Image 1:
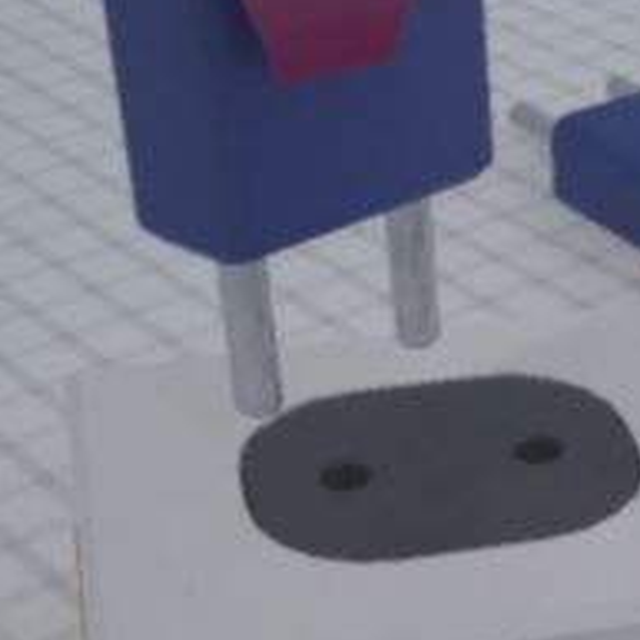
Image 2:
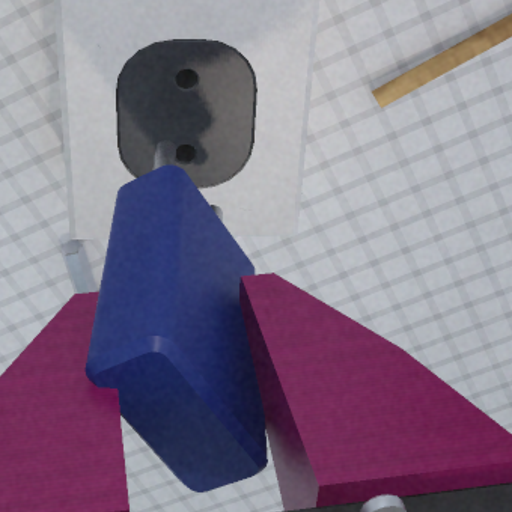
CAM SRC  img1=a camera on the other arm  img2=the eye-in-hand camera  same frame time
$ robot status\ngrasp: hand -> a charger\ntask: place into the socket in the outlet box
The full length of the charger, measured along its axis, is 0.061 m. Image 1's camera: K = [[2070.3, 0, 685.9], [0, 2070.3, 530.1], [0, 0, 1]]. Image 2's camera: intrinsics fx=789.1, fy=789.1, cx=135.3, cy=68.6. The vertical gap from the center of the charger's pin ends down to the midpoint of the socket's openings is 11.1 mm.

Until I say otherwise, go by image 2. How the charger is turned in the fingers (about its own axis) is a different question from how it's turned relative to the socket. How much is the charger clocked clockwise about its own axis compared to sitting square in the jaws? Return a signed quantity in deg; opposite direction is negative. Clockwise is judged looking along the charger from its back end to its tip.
-30.5
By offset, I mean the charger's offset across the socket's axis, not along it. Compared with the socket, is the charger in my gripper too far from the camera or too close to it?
It's too far from the camera.
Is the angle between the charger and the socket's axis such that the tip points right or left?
Right
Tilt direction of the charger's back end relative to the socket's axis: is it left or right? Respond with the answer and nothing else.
Left
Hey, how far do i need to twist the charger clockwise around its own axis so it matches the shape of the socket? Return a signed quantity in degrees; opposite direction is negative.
32.2
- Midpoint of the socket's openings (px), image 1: (441, 461)
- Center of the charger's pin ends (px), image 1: (341, 374)
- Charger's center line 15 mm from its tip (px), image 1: (325, 220)
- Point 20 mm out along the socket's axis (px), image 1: (432, 276)
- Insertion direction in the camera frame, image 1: [-0.02, 0.82, 0.57]
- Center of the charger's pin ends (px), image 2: (189, 180)
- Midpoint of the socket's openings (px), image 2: (186, 118)
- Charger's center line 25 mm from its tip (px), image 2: (186, 259)
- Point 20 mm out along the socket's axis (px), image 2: (192, 169)
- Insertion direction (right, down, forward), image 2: [-0.01, -0.45, 0.89]
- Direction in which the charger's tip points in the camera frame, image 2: [0.09, -0.46, 0.88]
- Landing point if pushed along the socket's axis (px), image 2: (186, 152)
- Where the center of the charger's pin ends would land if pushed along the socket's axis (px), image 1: (349, 474)
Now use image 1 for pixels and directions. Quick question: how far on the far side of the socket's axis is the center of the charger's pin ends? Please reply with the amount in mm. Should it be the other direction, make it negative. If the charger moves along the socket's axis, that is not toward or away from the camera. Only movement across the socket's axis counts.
-1.4
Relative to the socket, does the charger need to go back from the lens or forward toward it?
Back from the lens, 1.4 mm.
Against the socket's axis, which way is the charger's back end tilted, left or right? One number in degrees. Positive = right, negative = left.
-1.5
